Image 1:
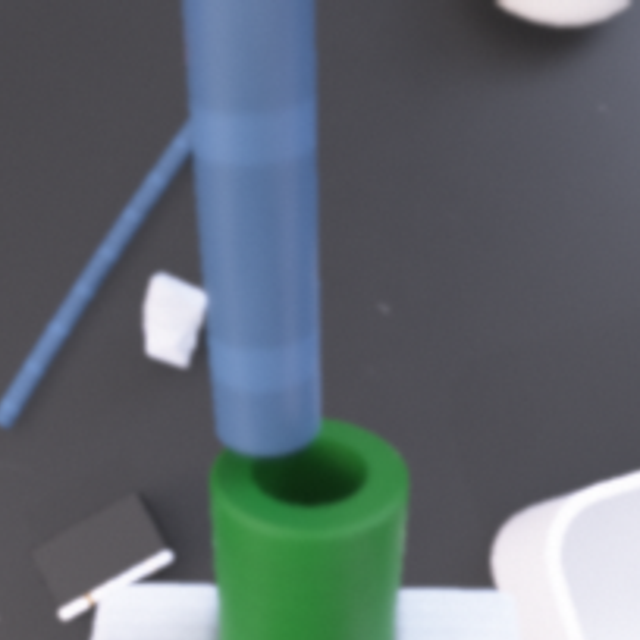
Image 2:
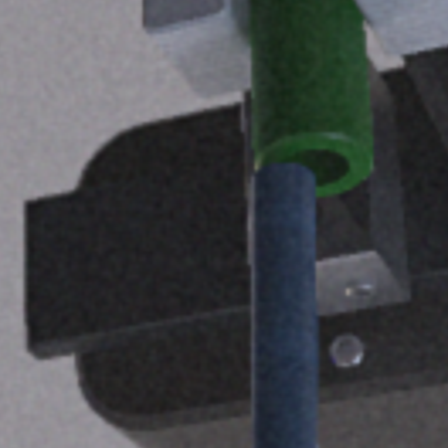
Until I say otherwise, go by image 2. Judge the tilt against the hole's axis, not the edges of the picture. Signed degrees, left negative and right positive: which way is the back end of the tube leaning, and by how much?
-2°
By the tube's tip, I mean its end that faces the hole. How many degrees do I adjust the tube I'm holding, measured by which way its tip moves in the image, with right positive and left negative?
-2°
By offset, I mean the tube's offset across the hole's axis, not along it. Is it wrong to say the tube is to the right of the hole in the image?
Yes
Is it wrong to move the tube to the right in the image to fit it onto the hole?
No
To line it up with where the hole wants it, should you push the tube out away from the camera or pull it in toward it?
Push out
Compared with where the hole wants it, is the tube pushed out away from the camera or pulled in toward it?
Pulled in
